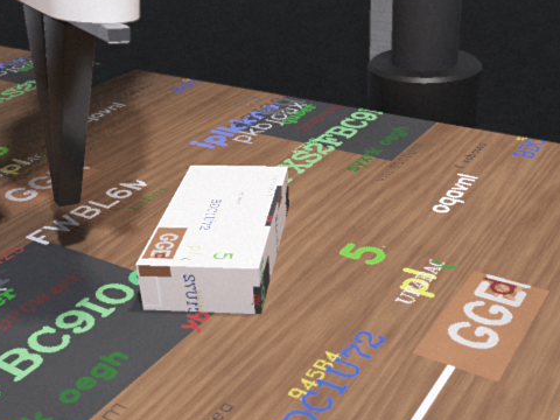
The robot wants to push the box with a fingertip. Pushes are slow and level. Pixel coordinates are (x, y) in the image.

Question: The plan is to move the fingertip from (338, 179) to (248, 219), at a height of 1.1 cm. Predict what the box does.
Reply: It slides, and turns counterclockwise by about 15° (seen from above).
